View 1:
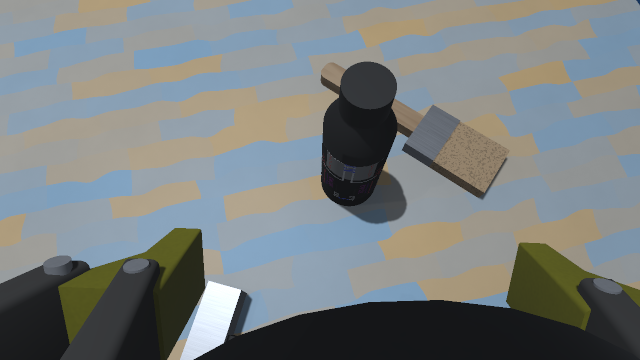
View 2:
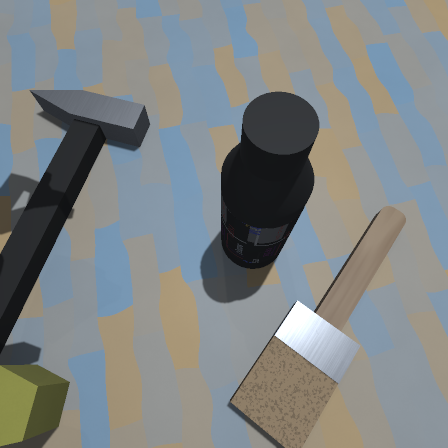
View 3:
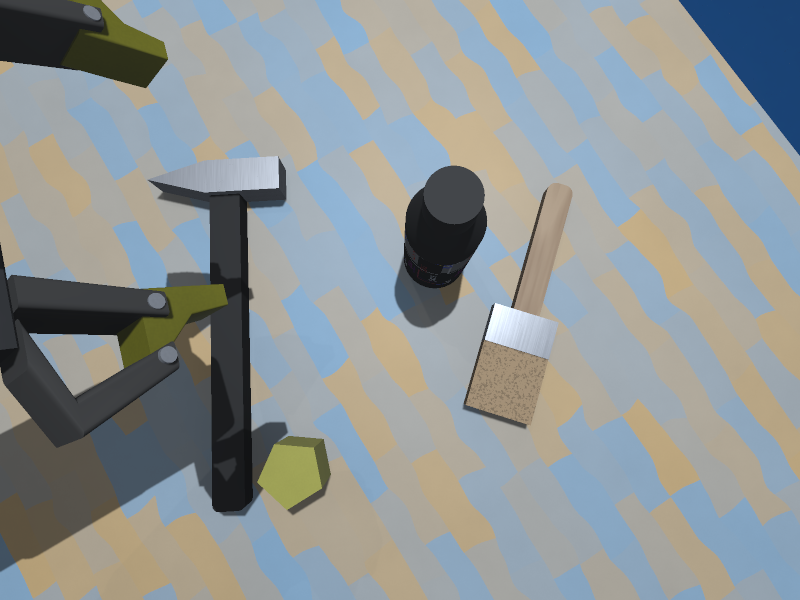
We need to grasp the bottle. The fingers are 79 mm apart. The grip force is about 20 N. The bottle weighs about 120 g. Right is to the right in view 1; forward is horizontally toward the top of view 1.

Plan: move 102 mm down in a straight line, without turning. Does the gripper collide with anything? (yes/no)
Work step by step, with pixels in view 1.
Path of the gripper's tip: [357, 266] to [337, 298]
Height above the table: 189 mm to 86 mm
Nothing is in the way.
Answer: no
